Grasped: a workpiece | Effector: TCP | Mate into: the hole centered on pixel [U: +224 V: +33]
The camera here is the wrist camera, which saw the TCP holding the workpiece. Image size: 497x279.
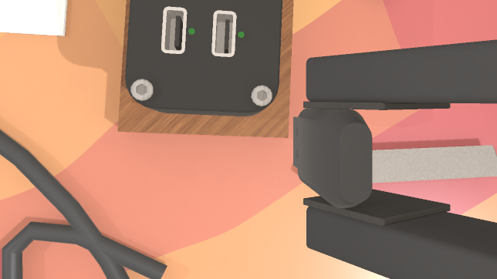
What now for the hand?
Tilt the workpiece's rear end 4° to the left and 4° toward the top of the picture, pivoting on its tip. Turn it 3° clockwise, as seen from its rear end. Move the workpiece 19.3 mm to the left and 33.6 mm toward the top of the picture. Then guide it straight in.
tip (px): (301, 141)
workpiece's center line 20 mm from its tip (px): (322, 149)
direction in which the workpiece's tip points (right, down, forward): [-0.22, 0.00, 0.97]
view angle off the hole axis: 11°
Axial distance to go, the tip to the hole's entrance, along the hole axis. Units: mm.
Can't tell exactly from nearly end-on: probably 28 to 45 mm. A look from the side would help.
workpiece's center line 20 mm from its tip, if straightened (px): (316, 142)
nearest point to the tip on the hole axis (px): (223, 2)
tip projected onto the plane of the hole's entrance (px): (284, 139)
